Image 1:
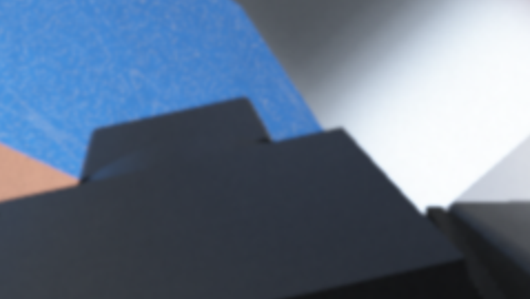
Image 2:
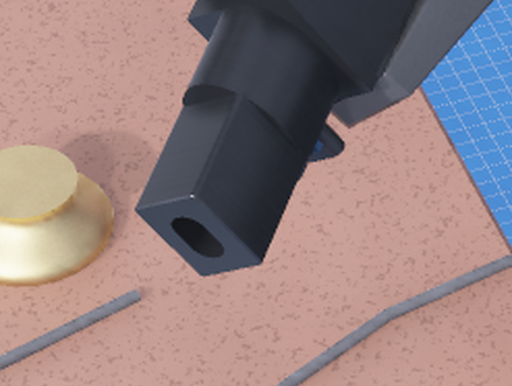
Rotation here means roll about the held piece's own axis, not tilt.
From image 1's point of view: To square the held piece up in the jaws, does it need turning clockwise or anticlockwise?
clockwise
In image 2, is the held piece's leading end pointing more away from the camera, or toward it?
toward
